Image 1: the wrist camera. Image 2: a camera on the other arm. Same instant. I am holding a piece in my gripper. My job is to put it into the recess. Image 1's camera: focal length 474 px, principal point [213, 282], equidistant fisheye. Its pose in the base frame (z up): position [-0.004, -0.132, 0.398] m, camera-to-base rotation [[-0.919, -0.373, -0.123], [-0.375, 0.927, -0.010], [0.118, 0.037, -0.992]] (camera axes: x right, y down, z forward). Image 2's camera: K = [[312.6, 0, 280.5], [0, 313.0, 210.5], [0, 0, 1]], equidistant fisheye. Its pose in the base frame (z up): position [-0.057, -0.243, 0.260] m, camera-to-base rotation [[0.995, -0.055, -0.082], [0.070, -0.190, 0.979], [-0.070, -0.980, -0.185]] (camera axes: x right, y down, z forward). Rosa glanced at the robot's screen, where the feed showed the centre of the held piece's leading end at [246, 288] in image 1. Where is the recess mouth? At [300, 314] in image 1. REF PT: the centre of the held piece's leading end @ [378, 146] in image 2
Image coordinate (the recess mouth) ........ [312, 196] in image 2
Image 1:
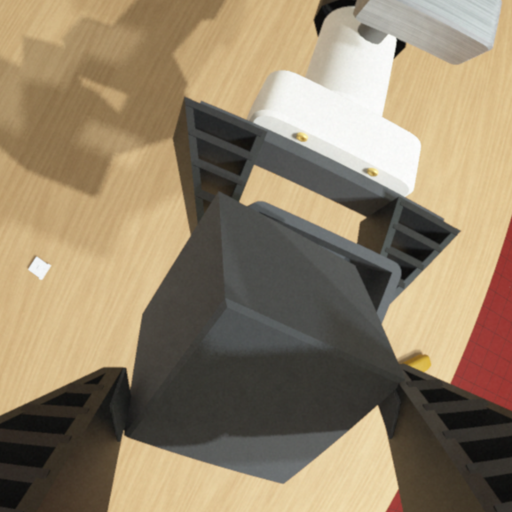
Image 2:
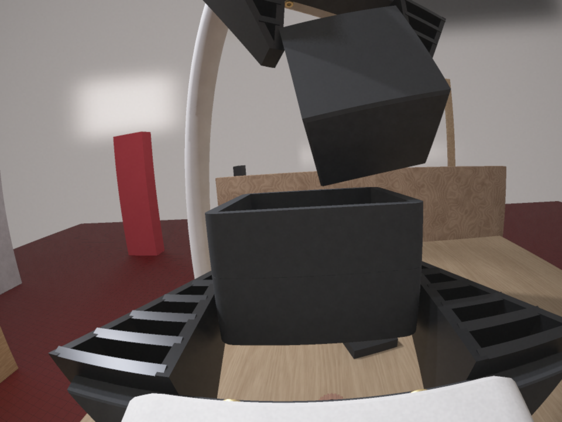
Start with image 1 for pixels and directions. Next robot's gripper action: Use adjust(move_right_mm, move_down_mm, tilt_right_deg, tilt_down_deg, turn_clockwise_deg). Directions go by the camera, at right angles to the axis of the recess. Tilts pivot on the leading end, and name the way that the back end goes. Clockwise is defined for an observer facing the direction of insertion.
adjust(21.5, 10.8, 4, -30, -6)
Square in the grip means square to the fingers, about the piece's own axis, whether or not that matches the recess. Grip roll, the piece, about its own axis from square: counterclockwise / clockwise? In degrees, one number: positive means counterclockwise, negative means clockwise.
-33
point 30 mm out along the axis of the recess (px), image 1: [329, 330]
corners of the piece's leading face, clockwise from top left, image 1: [219, 194], [349, 264], [266, 361], [146, 310]
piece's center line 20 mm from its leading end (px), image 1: [252, 332]
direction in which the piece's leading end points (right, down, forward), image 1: [-0.02, -0.57, 0.82]
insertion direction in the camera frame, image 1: [-0.10, -0.08, 0.99]
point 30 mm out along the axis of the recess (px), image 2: [306, 111]
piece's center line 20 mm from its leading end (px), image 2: [362, 102]
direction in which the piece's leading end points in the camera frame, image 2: [0.15, 0.92, -0.38]
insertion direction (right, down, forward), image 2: [0.06, 0.99, 0.14]
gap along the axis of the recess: 17 mm
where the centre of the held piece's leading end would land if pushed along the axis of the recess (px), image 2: [380, 193]
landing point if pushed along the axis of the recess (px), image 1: [238, 283]
